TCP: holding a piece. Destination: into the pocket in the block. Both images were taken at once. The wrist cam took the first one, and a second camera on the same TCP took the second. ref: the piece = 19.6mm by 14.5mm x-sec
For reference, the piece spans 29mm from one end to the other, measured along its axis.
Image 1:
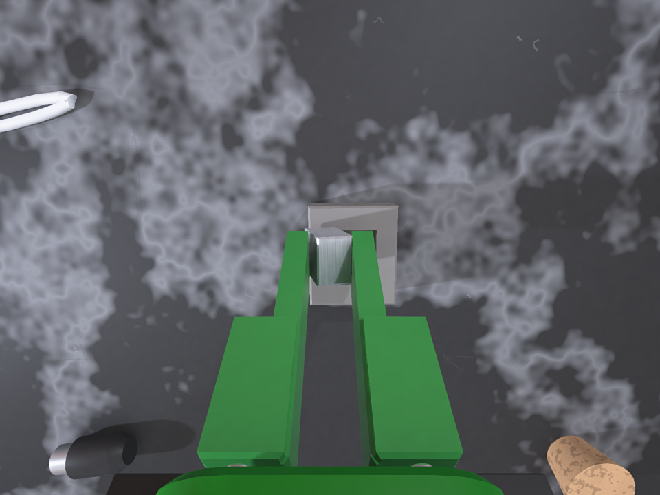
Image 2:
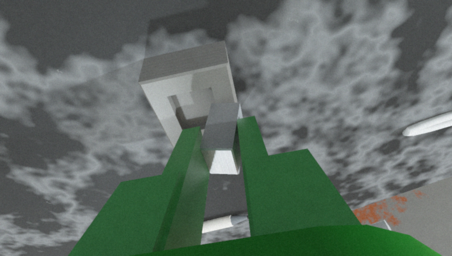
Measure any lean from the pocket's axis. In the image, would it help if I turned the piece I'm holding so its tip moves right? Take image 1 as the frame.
Yes

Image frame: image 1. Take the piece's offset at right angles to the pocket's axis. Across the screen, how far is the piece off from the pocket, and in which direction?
16 mm to the left

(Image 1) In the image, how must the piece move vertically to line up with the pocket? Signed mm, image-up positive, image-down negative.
-6 mm

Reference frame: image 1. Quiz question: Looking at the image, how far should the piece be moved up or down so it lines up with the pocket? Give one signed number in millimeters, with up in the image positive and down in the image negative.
-6 mm
